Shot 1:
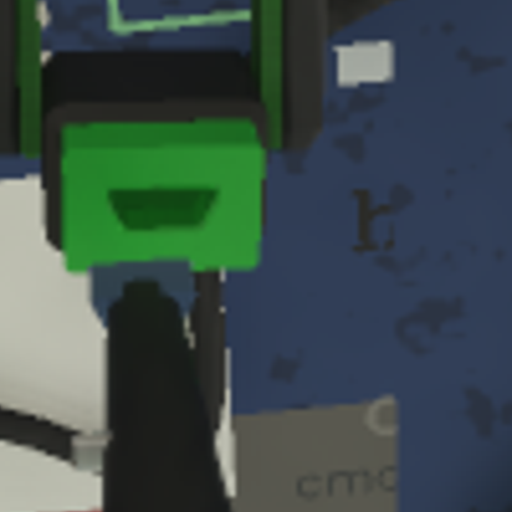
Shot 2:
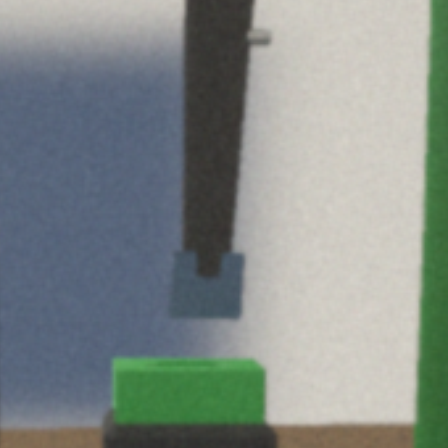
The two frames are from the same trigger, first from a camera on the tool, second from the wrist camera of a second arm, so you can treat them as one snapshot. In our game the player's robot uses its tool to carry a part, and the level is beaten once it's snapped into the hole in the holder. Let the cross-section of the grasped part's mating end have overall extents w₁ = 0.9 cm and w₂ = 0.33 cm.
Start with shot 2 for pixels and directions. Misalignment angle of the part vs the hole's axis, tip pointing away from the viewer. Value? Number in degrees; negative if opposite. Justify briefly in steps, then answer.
If it were straight, the part would be seen about 85° from end-on
It's seen about 82° from end-on
Its rear end leans 85 - 82 = 3° toward the viewer, so its tip points away from the viewer
=> 3
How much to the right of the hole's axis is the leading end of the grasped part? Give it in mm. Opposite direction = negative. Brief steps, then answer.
Tip at (203, 317), hole at (187, 364)
Gap along the axis ≈ 5.4 mm
Pushed straight in, it lands at (203, 359)
Its miss has a component of 16.0 px to the right
Scale that way ≈ 8.09 px/mm
Offset = 16.0 / 8.09 = 2.0 mm
=> 2.0
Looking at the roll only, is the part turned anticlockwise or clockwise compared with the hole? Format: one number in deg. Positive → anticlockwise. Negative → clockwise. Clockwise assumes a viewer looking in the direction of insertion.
4
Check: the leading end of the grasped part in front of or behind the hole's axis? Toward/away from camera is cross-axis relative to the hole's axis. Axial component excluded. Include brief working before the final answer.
Shot 2: tip at (203, 317), hole at (187, 364)
Shot 1: tip at (139, 277), hole at (162, 210)
Let g be the gap along the axis, d the offset away from shot 2's camera, and s the offset to the right in shot 2
s ≈ 2.0 mm
In shot 2 it looks 5.9 mm out along the axis: 0.99 g + 0.13 d = 5.9
In shot 1 it looks 5.3 mm out along the axis: 0.4 g + 0.88 d - 0.26 s = 5.3
Solving: g = 5.4 mm, d = 4.2 mm
=> Behind
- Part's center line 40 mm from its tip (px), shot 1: (163, 490)
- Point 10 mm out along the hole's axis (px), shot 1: (171, 256)
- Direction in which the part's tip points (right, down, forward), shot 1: [0.00, -0.43, 0.90]
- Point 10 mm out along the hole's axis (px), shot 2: (188, 281)
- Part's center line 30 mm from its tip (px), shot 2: (216, 66)
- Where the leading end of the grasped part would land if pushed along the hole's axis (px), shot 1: (135, 252)
